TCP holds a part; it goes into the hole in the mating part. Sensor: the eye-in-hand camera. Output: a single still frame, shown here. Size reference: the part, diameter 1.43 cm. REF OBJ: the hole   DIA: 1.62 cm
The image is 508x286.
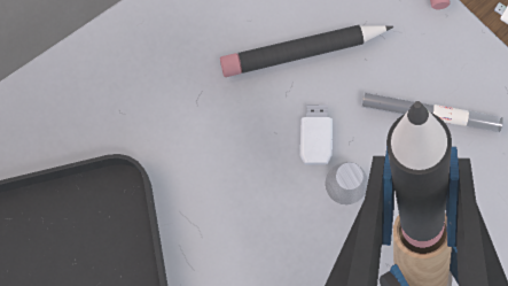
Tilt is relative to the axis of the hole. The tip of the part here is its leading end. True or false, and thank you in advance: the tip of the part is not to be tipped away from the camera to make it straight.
True
